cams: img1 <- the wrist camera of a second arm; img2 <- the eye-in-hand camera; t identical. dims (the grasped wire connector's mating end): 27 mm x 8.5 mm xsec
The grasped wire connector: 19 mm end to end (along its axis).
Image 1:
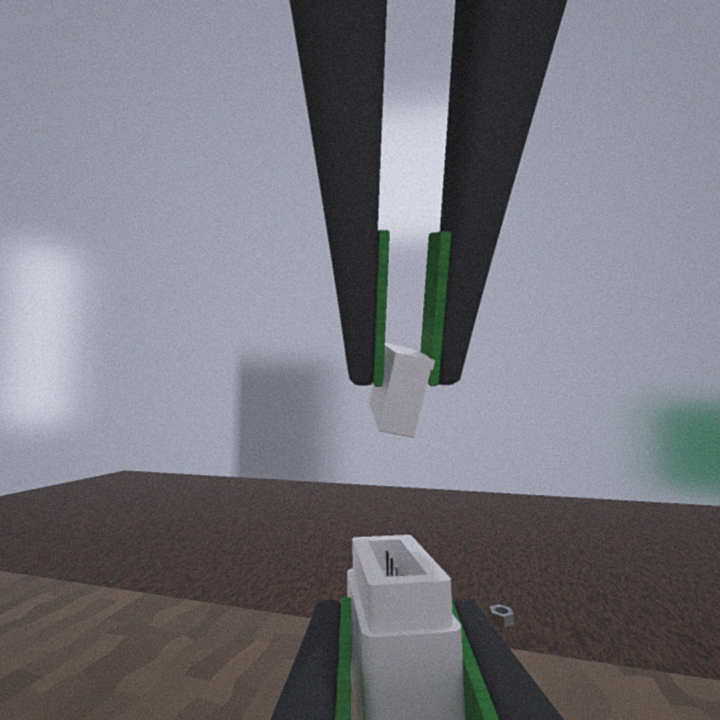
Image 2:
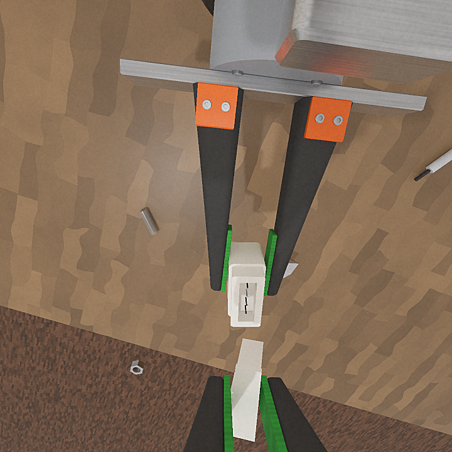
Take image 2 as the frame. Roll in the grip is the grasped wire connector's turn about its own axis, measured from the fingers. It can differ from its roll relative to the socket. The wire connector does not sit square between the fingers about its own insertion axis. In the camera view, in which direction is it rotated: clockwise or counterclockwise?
Clockwise
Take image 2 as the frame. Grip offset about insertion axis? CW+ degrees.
+2°
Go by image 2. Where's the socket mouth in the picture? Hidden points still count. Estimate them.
(247, 303)
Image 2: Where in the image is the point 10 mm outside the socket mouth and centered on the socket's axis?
(248, 318)
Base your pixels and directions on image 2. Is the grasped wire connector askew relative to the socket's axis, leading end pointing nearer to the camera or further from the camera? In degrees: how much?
19° further
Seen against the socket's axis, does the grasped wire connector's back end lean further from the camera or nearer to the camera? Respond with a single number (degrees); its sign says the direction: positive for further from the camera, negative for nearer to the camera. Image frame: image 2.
-19
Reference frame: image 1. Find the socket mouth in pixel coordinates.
(393, 555)
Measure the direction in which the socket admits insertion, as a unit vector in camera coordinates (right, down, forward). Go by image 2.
[0.00, -0.47, 0.88]
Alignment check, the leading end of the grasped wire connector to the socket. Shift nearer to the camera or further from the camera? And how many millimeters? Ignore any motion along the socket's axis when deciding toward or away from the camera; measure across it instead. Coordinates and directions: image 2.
5.7 mm nearer
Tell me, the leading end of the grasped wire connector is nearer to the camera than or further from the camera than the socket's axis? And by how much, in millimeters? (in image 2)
5.7 mm further
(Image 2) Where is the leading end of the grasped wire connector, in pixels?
(250, 368)
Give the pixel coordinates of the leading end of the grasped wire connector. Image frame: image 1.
(388, 419)
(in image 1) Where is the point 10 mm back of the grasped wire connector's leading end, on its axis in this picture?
(397, 382)
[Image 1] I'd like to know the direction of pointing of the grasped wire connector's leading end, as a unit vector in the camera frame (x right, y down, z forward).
[-0.22, 0.97, 0.12]
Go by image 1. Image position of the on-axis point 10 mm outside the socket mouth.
(392, 511)
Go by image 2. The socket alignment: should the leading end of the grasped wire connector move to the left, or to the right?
Right
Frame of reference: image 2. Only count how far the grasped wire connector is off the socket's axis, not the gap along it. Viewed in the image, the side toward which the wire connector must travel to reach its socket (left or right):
Right
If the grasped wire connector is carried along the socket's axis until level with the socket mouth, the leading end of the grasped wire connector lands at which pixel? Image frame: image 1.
(391, 548)
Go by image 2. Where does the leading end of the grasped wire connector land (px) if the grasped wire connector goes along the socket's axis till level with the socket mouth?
(245, 311)
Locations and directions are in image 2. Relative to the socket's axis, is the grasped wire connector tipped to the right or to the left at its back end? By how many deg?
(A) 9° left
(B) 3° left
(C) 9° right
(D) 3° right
A
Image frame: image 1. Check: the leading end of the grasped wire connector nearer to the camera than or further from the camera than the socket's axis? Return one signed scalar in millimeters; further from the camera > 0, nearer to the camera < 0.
5.8
